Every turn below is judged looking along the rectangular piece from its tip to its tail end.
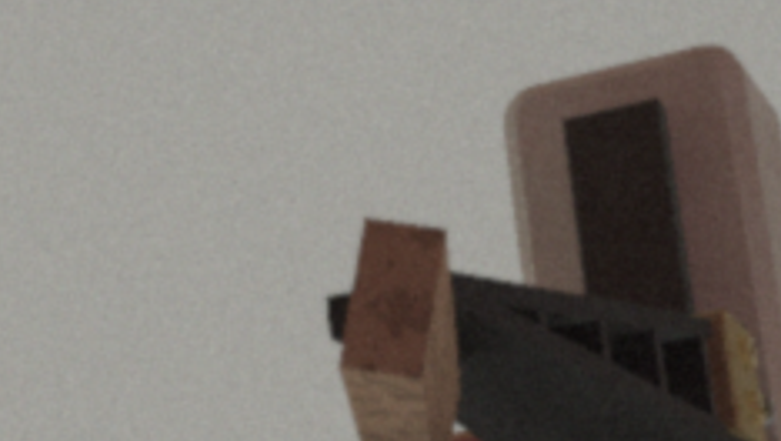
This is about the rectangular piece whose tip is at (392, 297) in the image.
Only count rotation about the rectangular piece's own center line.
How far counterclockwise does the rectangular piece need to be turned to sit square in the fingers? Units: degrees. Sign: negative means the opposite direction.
15
